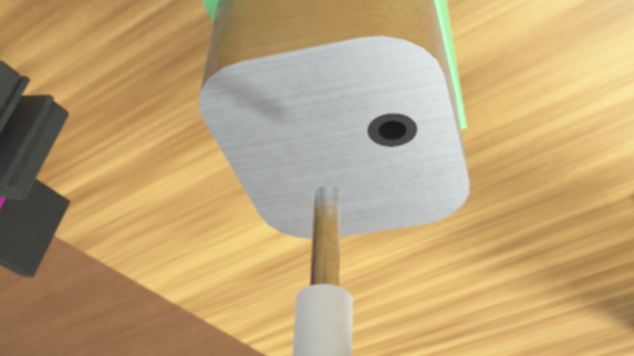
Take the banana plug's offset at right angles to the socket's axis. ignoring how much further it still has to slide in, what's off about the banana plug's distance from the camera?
it's too far
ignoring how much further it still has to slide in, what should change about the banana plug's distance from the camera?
make it closer
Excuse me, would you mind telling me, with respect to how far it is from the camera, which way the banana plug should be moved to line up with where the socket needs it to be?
Nearer the camera
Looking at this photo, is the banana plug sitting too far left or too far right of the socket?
It's sitting too far left.
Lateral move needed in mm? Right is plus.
10.2 mm
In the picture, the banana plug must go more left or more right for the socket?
More right
